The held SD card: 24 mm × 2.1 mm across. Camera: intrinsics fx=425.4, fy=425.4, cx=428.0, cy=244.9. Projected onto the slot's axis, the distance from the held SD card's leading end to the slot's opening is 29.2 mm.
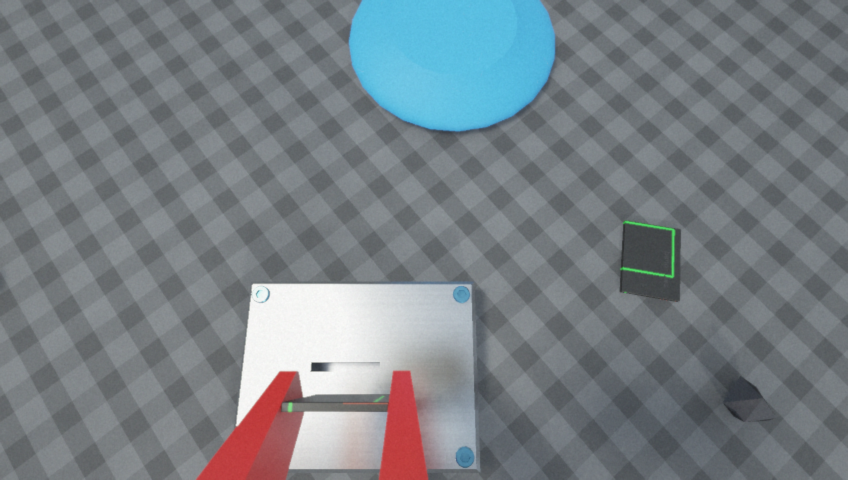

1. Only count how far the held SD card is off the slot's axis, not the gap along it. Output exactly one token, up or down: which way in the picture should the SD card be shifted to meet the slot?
up
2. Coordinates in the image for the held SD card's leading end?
(356, 397)
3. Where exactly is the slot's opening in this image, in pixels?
(345, 367)
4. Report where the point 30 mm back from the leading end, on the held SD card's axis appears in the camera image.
(336, 406)
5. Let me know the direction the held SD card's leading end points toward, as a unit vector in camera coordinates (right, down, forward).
[-0.01, 0.28, 0.96]
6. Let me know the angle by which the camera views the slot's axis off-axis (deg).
10 degrees
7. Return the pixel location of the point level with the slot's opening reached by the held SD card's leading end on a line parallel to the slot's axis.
(369, 392)
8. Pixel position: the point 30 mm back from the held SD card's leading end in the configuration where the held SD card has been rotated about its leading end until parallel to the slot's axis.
(336, 406)
